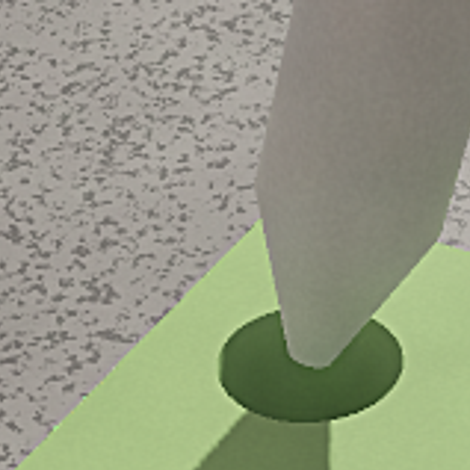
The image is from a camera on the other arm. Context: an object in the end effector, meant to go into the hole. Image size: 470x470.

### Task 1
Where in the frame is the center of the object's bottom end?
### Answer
(310, 354)
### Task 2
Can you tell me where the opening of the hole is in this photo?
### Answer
(310, 362)
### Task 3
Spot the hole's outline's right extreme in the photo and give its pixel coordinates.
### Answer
(403, 356)
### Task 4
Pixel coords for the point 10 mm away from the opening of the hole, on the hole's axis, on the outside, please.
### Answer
(305, 299)
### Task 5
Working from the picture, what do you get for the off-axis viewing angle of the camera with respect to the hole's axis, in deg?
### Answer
52 degrees
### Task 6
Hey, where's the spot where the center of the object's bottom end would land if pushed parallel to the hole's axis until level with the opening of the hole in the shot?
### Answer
(310, 361)
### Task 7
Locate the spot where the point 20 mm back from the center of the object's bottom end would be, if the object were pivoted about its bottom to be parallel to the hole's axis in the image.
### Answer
(300, 225)
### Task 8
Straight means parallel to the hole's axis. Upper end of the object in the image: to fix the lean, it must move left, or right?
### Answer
left
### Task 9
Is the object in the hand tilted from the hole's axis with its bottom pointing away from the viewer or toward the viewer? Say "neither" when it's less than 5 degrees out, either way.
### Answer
Toward
